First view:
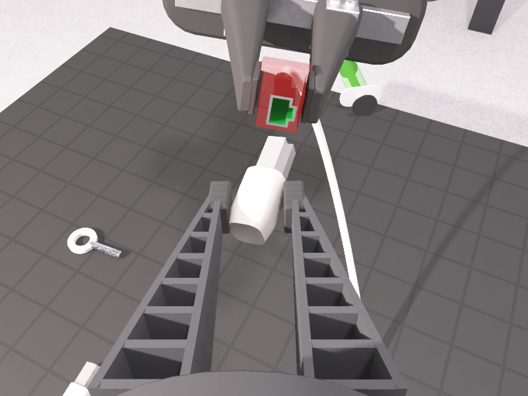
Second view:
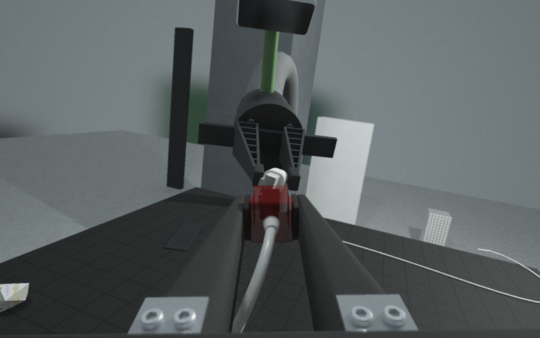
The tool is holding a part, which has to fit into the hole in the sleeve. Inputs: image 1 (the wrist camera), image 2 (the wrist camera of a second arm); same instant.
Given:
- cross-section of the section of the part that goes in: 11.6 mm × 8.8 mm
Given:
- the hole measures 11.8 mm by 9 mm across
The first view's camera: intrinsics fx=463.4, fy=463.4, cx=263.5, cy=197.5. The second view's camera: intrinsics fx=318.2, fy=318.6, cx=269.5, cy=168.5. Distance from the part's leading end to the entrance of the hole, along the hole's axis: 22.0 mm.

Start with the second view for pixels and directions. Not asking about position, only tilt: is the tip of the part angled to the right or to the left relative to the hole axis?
Left
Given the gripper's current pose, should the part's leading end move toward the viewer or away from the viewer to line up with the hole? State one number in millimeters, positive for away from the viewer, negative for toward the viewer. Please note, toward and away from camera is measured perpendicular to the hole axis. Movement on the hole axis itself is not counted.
-0.3
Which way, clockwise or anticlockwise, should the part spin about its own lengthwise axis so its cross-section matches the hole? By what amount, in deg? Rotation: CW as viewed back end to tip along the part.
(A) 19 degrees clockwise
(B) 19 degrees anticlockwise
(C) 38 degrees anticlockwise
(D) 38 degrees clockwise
A
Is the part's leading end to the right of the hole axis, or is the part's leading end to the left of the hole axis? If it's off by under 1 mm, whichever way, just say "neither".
Left
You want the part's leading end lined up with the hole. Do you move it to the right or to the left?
Right
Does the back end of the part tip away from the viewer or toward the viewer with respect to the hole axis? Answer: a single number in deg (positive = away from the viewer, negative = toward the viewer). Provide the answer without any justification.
15
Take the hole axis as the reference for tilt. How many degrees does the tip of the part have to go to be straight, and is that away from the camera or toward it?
15°, away from the camera
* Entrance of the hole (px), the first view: (279, 111)
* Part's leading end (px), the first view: (280, 146)
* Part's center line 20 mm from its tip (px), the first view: (263, 191)
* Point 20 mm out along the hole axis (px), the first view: (275, 142)
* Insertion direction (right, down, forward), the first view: [0.09, -0.69, 0.72]
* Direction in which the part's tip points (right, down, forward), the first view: [0.31, -0.81, 0.50]
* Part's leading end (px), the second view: (267, 185)
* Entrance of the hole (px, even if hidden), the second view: (271, 201)
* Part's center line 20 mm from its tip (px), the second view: (273, 181)
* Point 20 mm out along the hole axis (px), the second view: (270, 186)
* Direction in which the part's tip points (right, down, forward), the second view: [-0.19, 0.08, -0.98]
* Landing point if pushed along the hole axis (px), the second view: (267, 201)
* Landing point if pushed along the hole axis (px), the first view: (284, 113)
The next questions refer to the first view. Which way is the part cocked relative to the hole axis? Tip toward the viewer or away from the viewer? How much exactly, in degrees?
15 degrees toward
